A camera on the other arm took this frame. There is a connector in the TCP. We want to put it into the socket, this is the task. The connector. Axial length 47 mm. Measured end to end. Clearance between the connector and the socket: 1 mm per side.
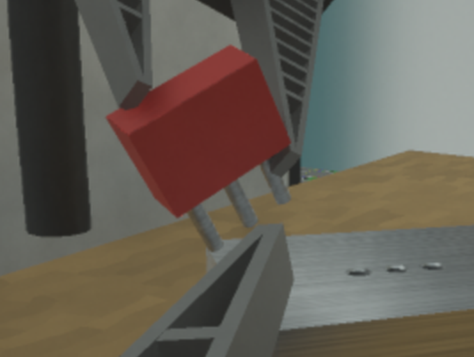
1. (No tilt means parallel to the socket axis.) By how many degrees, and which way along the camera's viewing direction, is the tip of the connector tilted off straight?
29° away from the camera
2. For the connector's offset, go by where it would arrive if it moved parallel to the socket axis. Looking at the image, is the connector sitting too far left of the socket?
Yes
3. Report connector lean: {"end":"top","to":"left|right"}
{"end":"top","to":"left"}
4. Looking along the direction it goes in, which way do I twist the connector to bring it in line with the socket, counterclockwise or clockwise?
Twist it 16° clockwise.
